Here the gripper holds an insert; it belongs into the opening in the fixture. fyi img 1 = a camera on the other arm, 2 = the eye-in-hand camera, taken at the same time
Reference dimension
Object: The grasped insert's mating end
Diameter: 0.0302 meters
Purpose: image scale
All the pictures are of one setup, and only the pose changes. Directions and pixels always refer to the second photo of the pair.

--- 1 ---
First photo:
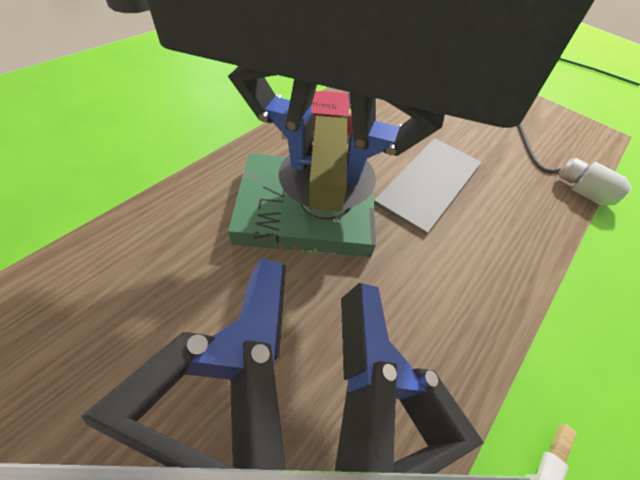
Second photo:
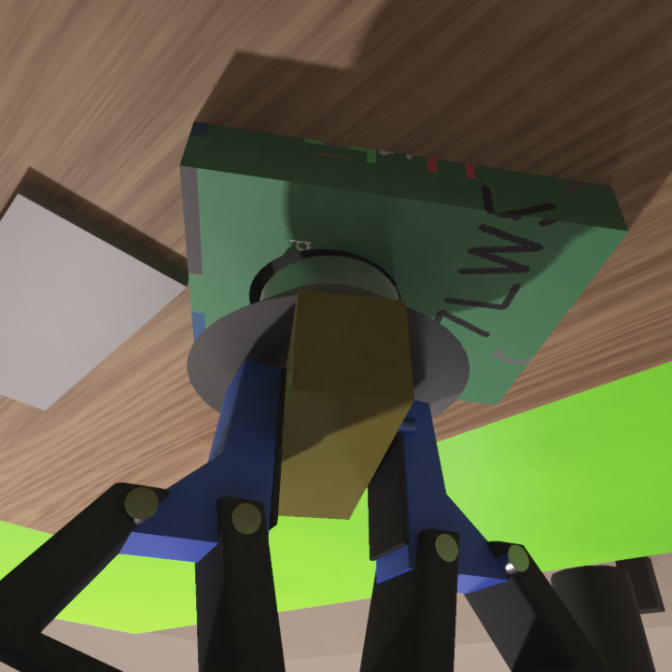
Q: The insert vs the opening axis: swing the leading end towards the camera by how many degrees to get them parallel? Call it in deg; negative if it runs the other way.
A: -1.5

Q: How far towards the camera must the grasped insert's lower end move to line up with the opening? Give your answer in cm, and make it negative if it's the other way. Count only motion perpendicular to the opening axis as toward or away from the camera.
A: -0.37
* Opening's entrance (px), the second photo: (324, 303)

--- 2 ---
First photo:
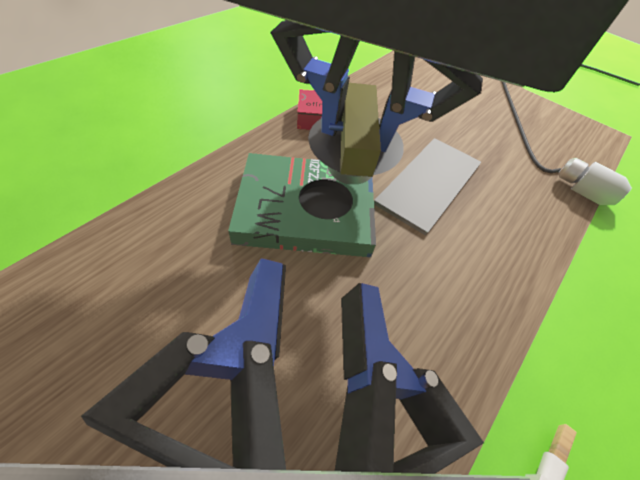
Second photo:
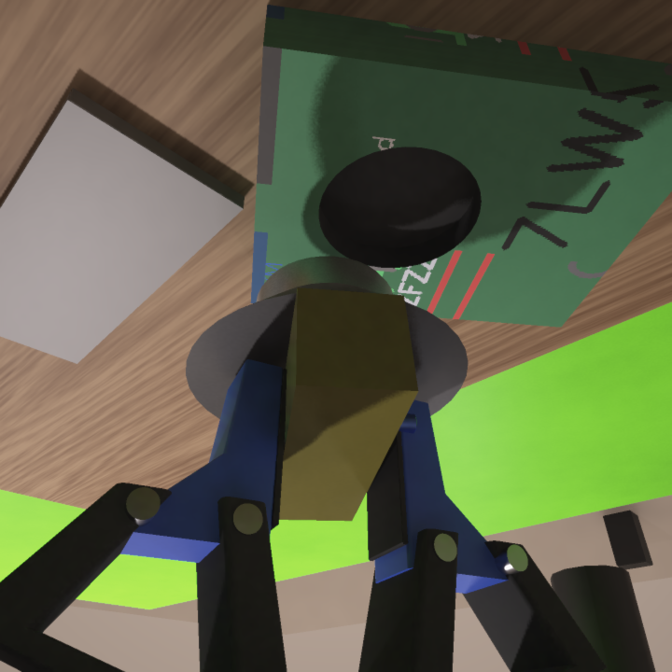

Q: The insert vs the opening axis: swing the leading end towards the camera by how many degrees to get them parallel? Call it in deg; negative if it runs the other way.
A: 1.7

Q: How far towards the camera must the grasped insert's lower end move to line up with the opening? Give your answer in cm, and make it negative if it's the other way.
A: 1.27
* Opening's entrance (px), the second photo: (399, 214)

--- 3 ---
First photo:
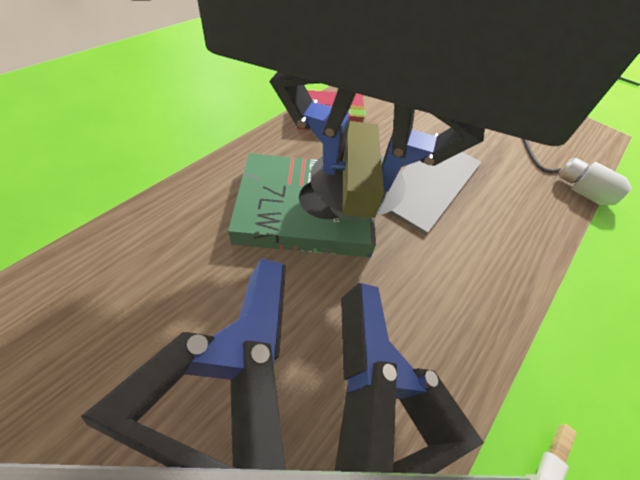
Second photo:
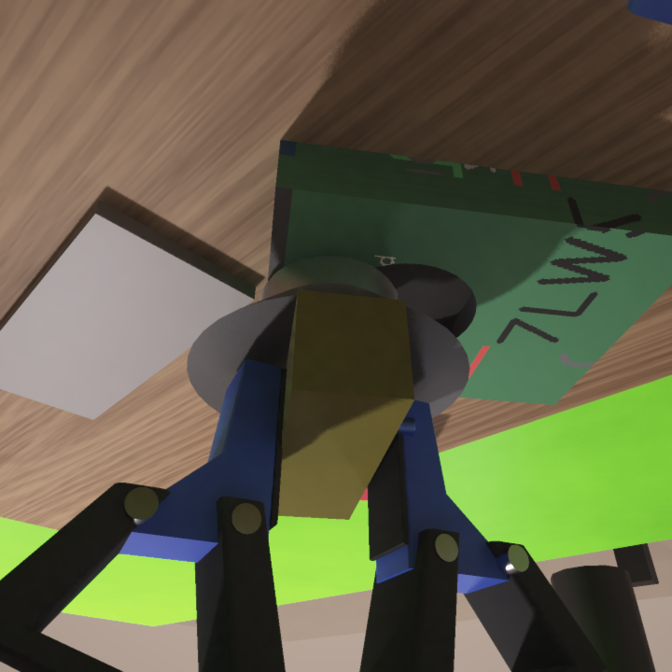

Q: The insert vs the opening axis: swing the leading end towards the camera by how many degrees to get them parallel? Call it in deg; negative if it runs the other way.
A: 0.0

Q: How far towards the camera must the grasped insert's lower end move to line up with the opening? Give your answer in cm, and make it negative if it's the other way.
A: -0.65
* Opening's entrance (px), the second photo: (399, 314)
